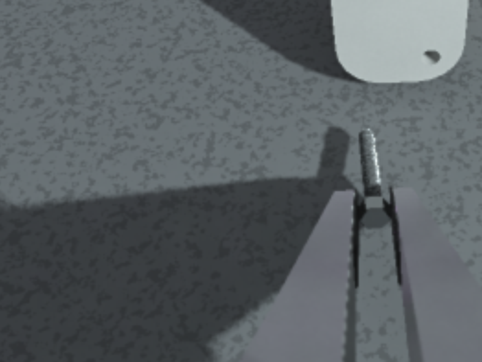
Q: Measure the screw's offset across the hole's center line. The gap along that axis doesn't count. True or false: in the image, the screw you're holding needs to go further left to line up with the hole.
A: False

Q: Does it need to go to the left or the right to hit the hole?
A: right

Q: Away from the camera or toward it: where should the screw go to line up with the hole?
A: Toward it

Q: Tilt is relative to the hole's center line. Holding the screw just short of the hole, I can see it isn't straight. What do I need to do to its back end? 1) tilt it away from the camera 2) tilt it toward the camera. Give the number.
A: 1

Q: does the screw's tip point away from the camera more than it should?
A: yes

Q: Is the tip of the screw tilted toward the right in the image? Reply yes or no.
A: no
